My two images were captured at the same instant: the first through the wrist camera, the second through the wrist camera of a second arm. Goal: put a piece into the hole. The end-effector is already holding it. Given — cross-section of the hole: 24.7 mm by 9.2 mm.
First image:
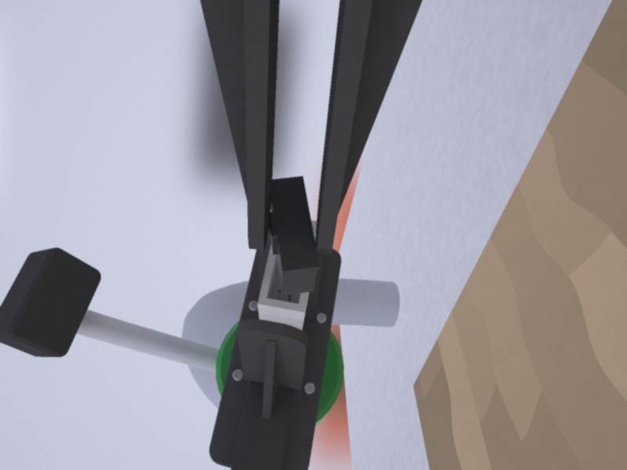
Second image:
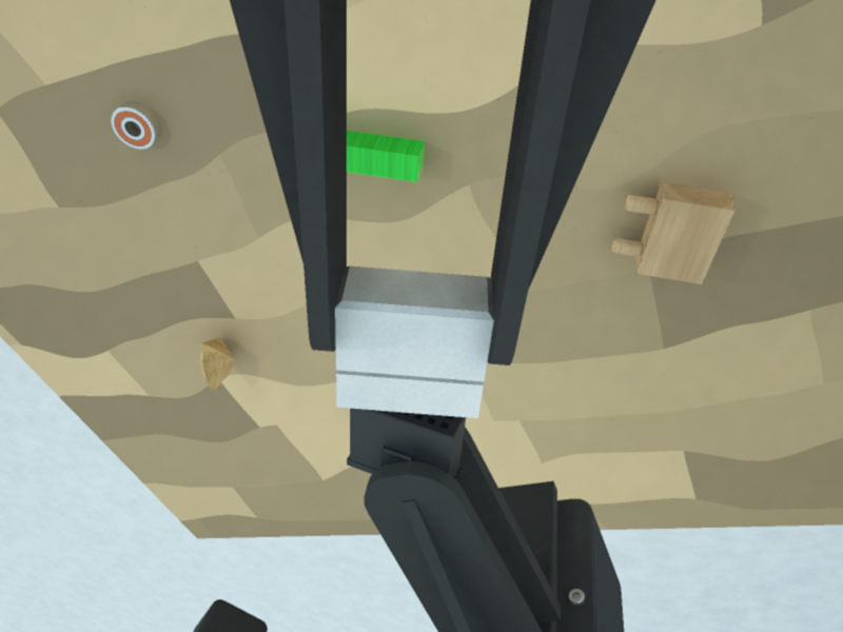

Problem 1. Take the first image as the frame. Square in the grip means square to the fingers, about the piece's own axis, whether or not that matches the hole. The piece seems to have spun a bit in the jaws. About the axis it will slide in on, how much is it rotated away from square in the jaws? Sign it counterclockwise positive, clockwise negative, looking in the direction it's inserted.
13°
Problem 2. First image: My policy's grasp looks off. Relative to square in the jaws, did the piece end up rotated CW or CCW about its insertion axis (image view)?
CCW
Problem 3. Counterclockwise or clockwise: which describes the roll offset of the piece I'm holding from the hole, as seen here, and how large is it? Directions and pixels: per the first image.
Counterclockwise, 19°.
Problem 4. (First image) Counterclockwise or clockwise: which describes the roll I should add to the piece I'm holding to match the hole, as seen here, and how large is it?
Clockwise, 19°.
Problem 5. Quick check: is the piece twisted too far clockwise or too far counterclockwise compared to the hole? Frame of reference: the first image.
counterclockwise
